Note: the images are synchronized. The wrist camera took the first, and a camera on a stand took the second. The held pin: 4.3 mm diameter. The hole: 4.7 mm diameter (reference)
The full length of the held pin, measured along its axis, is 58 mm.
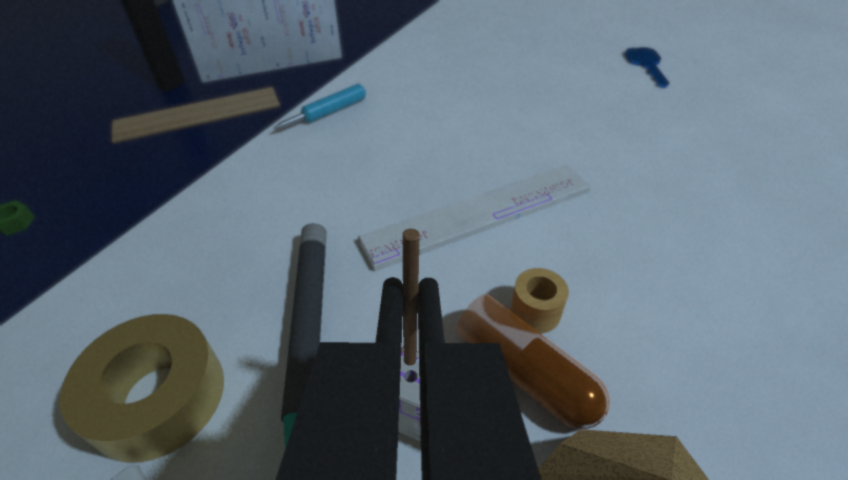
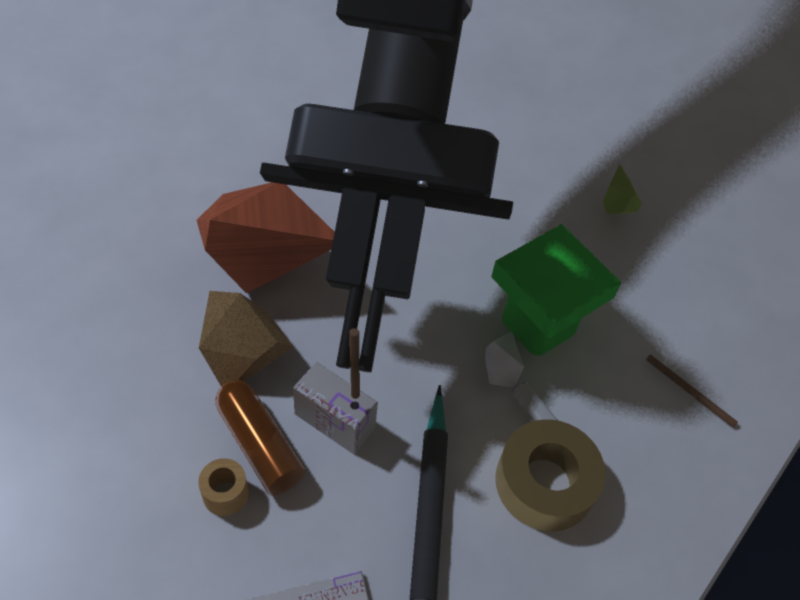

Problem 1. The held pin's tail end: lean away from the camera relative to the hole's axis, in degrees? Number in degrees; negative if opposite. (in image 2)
-1

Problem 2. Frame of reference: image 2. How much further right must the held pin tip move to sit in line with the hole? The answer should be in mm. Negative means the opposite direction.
0

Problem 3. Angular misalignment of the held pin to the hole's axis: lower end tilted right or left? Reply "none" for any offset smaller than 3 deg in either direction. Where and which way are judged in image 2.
none

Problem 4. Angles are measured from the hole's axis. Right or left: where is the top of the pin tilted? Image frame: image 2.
left

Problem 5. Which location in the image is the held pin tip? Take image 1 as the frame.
[409, 360]

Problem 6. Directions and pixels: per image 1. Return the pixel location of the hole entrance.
[410, 376]

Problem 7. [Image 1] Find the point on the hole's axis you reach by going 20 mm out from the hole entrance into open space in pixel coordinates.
[409, 344]

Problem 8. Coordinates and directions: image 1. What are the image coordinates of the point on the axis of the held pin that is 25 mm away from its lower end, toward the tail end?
[410, 314]

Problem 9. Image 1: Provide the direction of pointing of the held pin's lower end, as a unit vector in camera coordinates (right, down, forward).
[-0.01, 0.70, 0.71]

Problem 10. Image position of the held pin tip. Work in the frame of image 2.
[355, 395]

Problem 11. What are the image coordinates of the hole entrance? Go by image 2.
[354, 405]

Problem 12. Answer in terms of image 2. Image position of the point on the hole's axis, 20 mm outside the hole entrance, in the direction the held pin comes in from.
[356, 385]

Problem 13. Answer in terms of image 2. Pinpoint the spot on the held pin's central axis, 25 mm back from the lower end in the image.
[355, 369]

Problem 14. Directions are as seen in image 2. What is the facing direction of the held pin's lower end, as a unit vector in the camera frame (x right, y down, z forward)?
[-0.03, 0.56, 0.83]

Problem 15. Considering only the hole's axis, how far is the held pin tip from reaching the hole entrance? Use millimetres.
11 mm

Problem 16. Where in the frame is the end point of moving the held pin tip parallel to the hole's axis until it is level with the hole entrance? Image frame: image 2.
[354, 405]

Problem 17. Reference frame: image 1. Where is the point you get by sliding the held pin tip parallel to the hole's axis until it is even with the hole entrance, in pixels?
[410, 376]
